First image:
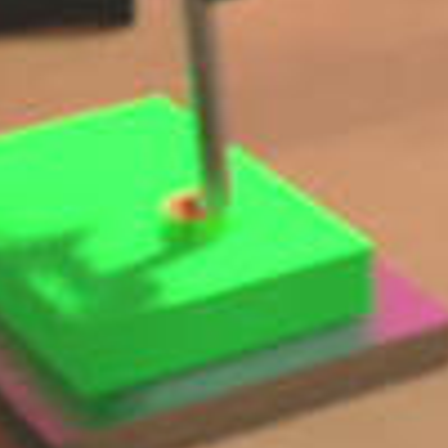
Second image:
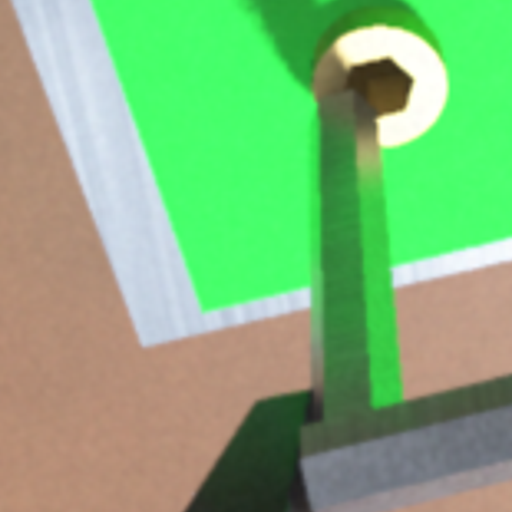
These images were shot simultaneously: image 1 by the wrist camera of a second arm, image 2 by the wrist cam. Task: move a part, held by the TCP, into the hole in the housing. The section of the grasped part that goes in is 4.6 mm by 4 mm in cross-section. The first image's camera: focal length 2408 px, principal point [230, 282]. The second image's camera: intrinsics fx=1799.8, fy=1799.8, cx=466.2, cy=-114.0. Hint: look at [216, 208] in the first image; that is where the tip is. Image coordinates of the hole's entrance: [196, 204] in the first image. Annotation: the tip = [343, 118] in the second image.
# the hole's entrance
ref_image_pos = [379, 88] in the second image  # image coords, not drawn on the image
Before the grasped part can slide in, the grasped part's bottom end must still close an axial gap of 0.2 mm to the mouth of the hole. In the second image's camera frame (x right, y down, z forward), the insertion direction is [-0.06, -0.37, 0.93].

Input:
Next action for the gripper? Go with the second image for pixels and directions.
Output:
Move the part 2 mm to the right and 2 mm toward the viewer. Then slide it straight in.
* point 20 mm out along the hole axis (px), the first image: [186, 56]
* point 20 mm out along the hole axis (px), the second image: [385, 266]
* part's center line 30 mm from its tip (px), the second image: [357, 403]
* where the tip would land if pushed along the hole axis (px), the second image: [343, 116]
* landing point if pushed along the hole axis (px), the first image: [216, 209]

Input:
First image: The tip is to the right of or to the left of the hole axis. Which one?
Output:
right

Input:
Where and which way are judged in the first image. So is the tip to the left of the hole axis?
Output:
no

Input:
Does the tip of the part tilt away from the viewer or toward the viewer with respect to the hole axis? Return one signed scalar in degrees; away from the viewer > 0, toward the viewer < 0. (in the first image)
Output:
-1
